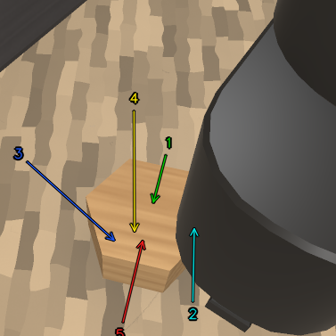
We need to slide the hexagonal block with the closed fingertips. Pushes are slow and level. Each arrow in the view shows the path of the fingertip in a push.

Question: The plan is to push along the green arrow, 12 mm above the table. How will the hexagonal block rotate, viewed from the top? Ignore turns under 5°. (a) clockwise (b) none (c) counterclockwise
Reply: b
